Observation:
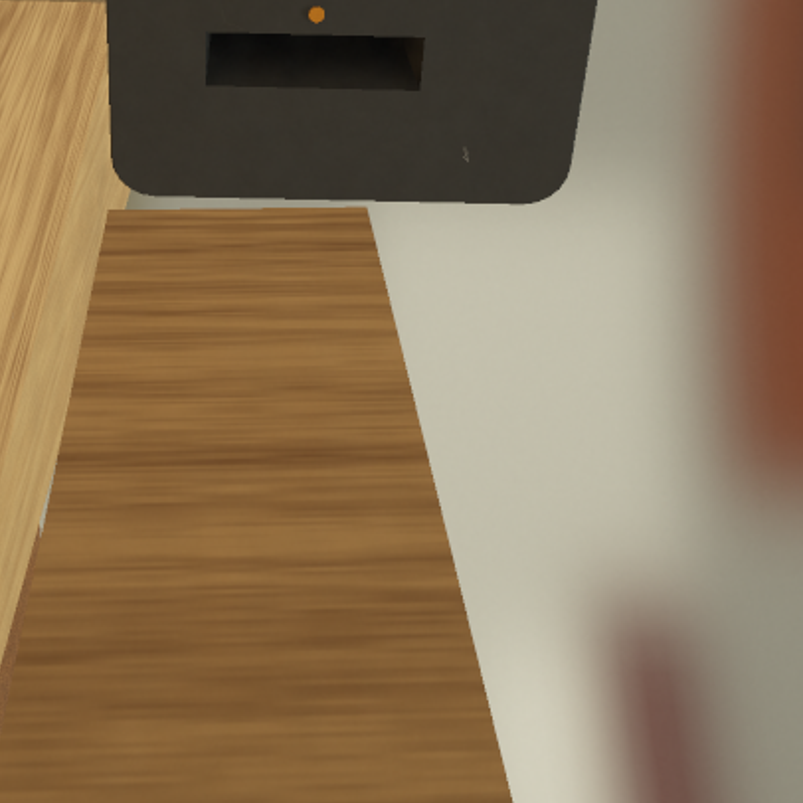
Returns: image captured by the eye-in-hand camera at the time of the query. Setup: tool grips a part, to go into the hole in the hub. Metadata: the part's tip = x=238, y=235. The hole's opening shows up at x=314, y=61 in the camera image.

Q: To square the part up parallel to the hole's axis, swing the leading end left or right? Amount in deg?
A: 1 degree right
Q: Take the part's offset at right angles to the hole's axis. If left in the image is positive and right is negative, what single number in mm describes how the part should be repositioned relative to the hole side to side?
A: -9.9 mm
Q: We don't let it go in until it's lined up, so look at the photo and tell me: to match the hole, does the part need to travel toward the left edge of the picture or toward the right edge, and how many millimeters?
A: Toward the right edge, 9.9 mm
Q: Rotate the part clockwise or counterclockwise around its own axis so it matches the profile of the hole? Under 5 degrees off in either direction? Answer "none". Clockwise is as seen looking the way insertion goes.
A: none
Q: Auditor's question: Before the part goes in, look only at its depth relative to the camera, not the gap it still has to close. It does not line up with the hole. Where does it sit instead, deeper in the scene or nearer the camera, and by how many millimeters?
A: Deeper in the scene, 8.0 mm
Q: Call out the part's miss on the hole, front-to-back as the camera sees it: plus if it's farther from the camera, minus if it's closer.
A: +8.0 mm
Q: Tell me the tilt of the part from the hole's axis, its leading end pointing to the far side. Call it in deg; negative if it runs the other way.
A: 0
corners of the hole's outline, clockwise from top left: x=205, y=32, x=425, y=37, x=419, y=90, x=205, y=85
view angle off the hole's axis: 21 degrees
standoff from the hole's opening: 30.0 mm
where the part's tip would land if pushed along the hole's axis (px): x=241, y=121
